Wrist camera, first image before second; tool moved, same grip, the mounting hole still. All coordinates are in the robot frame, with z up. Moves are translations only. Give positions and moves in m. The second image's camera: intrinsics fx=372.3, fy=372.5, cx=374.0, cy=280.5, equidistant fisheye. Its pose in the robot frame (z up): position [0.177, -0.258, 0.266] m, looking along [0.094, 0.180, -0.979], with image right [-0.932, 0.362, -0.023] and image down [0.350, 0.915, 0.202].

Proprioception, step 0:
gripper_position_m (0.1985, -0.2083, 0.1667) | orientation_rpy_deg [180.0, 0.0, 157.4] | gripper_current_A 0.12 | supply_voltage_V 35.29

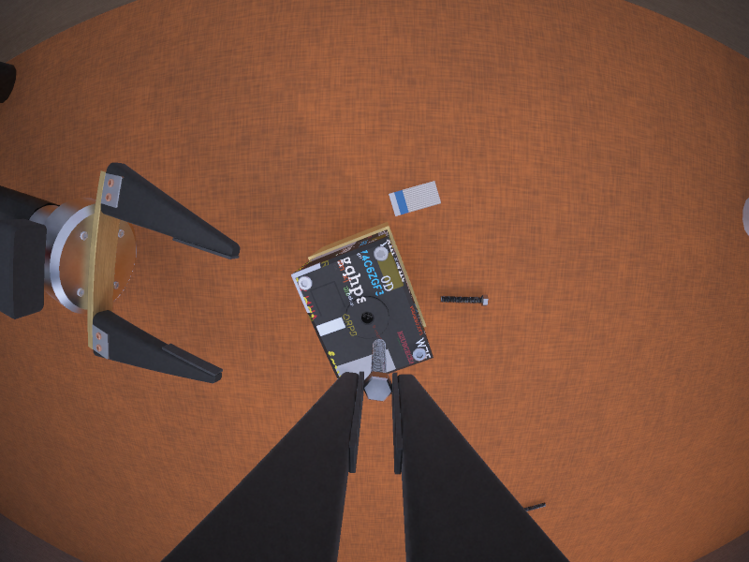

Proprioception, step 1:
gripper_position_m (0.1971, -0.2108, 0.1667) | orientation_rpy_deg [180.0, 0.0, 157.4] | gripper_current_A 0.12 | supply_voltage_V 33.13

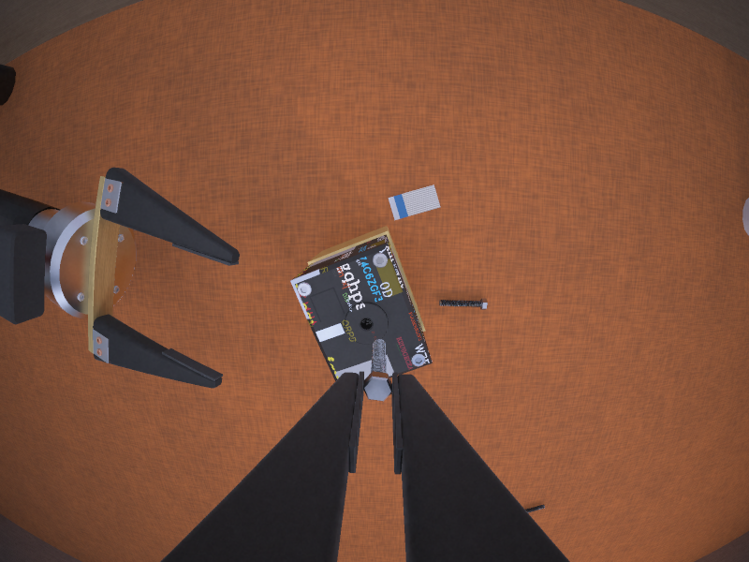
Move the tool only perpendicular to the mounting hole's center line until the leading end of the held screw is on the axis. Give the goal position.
(0.2031, -0.2121, 0.1667)
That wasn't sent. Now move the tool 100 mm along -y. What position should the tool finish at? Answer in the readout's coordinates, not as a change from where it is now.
(0.1971, -0.3108, 0.1667)
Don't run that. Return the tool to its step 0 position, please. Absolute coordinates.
(0.1985, -0.2083, 0.1667)
